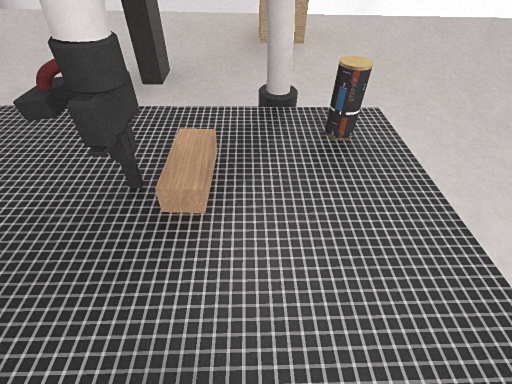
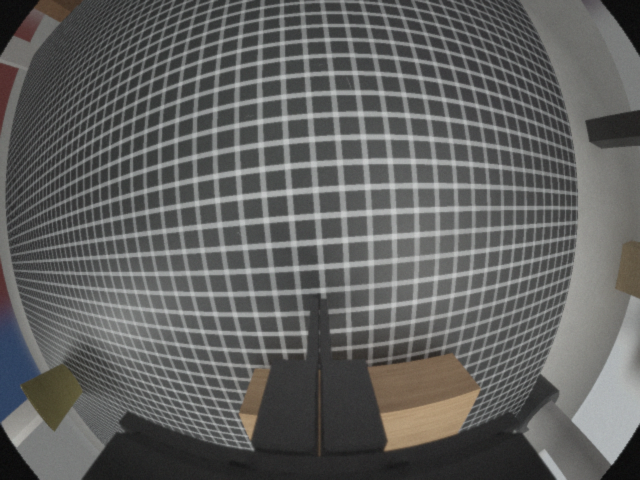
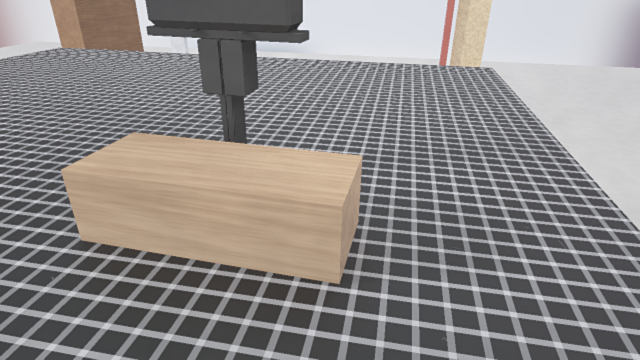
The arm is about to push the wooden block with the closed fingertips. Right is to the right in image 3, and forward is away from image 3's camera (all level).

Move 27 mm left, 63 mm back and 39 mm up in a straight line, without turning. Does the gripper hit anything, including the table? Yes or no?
Yes
